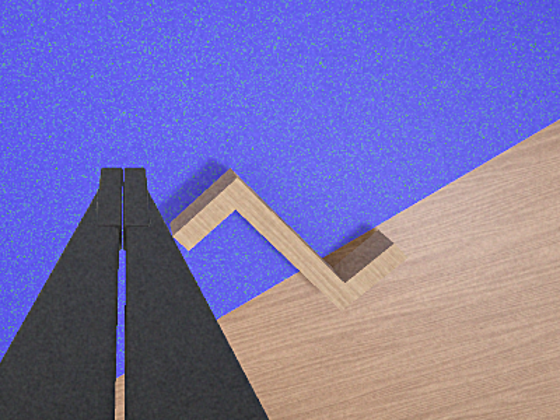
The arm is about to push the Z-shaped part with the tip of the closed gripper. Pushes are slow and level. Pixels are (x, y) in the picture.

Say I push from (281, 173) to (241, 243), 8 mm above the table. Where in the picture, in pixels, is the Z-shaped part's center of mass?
(286, 240)

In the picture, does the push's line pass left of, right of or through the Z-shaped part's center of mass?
Left of it

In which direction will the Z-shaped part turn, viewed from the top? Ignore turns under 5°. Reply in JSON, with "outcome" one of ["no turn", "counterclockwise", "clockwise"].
{"outcome": "counterclockwise"}
